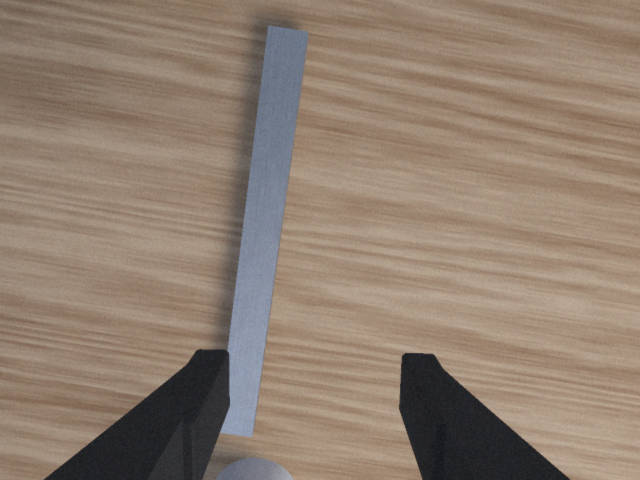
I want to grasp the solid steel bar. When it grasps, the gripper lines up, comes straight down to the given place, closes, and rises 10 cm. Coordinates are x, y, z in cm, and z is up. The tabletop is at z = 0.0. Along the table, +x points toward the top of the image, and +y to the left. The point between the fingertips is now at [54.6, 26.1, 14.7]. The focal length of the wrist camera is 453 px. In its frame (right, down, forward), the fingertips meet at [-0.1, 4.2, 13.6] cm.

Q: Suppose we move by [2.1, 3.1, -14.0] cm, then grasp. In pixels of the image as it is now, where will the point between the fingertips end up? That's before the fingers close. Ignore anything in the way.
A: [265, 240]

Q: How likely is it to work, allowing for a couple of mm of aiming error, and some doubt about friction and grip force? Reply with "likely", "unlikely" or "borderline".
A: likely

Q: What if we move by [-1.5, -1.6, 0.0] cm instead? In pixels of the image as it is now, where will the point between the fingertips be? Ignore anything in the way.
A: [368, 427]

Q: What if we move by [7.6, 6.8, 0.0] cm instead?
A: [67, 121]

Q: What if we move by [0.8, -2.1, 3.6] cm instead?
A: [410, 426]

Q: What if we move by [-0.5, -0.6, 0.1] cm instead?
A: [335, 396]

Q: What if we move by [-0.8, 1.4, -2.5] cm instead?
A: [276, 368]

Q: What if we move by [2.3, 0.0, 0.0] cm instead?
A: [314, 308]

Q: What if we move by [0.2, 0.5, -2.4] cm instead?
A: [300, 344]
